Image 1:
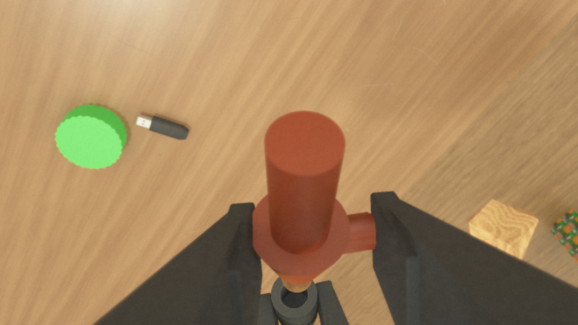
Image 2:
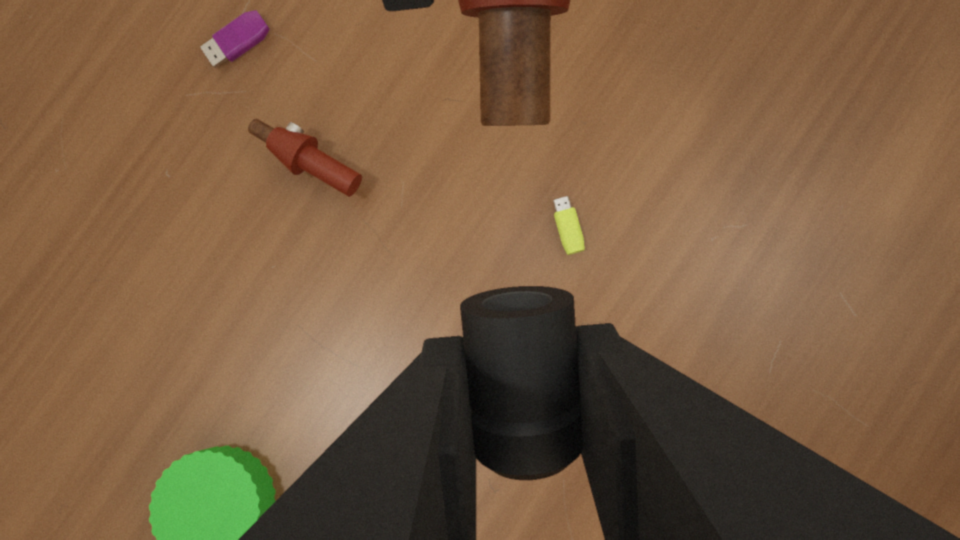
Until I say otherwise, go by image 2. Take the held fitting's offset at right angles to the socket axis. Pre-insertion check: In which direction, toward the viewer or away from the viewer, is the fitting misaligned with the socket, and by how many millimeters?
Toward the viewer, 3 mm
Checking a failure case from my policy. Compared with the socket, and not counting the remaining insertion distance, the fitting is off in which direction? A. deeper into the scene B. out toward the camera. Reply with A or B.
B
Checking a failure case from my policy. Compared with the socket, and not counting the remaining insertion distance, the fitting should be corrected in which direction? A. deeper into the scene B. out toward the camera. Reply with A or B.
A
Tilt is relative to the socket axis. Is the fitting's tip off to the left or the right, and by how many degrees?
The left, 4°
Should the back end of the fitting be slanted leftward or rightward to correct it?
It should be slanted leftward.
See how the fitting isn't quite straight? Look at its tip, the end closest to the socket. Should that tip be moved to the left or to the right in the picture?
Right
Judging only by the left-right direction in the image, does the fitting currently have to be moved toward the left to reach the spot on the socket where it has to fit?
Yes
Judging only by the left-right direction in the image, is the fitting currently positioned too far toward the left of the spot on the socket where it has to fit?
No
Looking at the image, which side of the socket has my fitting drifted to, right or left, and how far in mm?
Right, 2 mm
